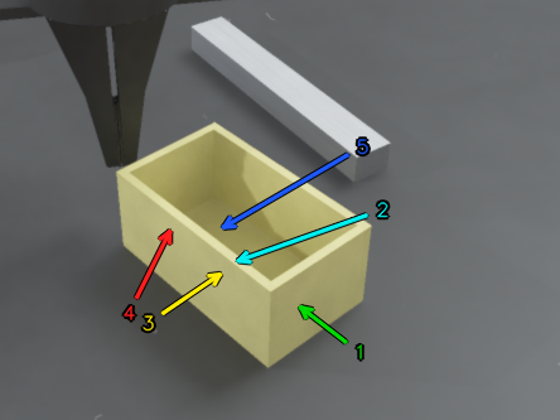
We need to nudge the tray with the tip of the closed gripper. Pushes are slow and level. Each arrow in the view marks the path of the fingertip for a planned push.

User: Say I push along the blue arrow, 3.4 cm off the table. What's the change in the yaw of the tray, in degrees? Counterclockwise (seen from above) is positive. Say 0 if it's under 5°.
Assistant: 0
